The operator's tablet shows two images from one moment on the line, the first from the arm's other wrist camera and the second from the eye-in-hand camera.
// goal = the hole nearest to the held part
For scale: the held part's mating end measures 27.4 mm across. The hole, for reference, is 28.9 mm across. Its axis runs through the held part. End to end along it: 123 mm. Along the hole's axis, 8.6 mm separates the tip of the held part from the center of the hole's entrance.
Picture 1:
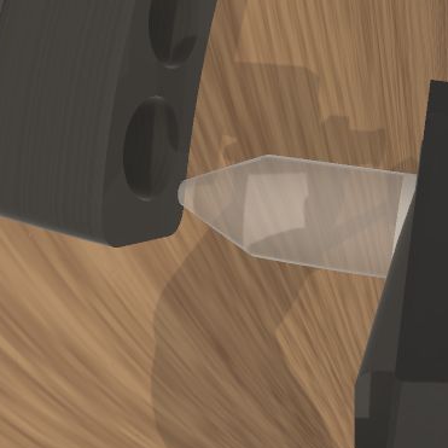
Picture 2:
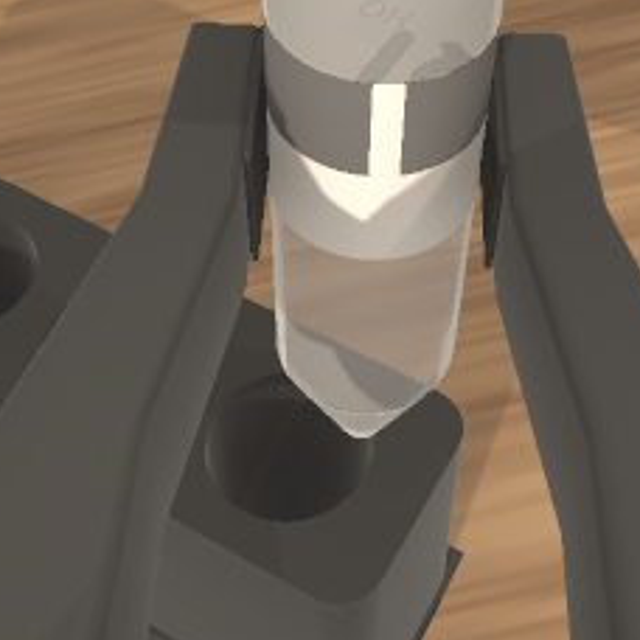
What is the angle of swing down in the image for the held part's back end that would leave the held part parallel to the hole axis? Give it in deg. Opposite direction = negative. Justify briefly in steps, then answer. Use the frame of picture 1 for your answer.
Tip at (183, 192)
50 mm back along its center line: (355, 219)
If it were straight, that would be at (355, 217)
The difference has a component of 2.7 px down in the image
At about 3.86 px/mm, that's 2.7 / 3.86 = 0.7 mm
Its back end leans asin(0.7 / 50) = 1° that way, so its tip points up in the image
Final answer: -1

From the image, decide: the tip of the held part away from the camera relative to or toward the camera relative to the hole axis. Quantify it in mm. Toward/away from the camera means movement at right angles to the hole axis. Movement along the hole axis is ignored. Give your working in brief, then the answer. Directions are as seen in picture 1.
Picture 1: tip at (183, 192), hole at (153, 148)
Picture 2: tip at (361, 419), hole at (289, 443)
Let g be the gap along the axis, d the offset away from picture 1's camera, and s the offset downward in picture 1
s ≈ 10.8 mm
In picture 1 it looks 10.3 mm out along the axis: 0.84 g + 0.55 d - 0.03 s = 10.3
In picture 2 it looks 12.3 mm across the axis (right is positive): 0.61 d + 0.79 s = 12.3
Solving: g = 8.6 mm, d = 6.2 mm
Final answer: 6.2 mm away

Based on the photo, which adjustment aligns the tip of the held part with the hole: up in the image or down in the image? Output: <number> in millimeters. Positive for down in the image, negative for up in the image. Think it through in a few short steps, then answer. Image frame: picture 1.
Tip at (183, 192), hole at (153, 148)
Gap along the axis ≈ 8.6 mm
Pushed straight in, it lands at (159, 188)
Its miss has a component of 38.6 px down in the image
Scale that way ≈ 3.58 px/mm
Offset = 38.6 / 3.58 = 10.8 mm
Final answer: -10.8
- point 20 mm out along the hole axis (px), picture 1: (214, 156)
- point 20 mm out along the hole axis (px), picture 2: (285, 378)
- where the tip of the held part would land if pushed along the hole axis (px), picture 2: (360, 446)
